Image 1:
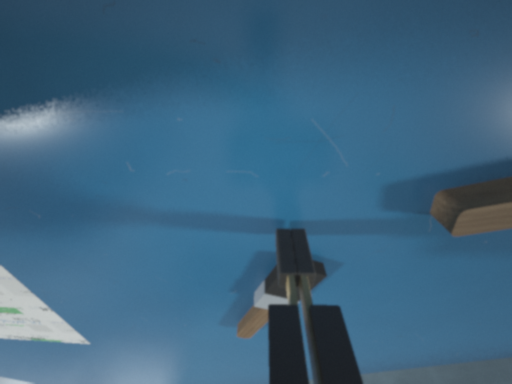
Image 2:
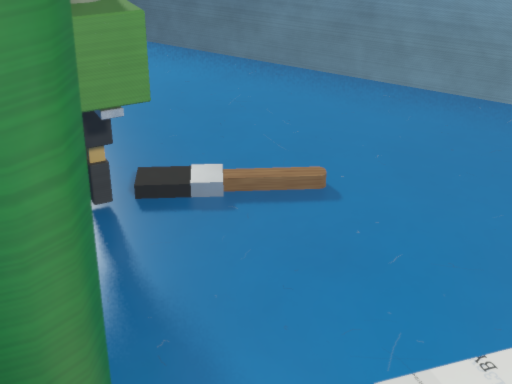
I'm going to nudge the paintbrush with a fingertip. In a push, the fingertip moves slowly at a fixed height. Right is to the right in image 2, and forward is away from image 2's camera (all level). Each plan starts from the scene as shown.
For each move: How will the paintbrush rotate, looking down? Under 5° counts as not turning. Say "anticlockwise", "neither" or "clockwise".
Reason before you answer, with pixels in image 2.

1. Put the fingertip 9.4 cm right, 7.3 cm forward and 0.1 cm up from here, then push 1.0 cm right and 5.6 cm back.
Center of mass: [219, 180]
Path: [223, 158] to [233, 187]
Looking along the push, its line passes 0.9 cm left of the center of mass.
Pushing on the left turns it clockwise.
Answer: clockwise

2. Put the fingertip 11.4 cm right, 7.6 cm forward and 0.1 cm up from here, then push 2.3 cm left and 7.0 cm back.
Center of mass: [219, 180]
Path: [246, 158] to [217, 193]
Looking along the push, its line passes 0.8 cm left of the center of mass.
Pushing on the left turns it clockwise.
Answer: clockwise

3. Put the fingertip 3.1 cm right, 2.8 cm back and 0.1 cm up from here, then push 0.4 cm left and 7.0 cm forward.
Center of mass: [219, 180]
Path: [134, 214] to [142, 174]
Looking along the push, its line passes 6.5 cm left of the center of mass.
Pushing on the left turns it clockwise.
Answer: clockwise
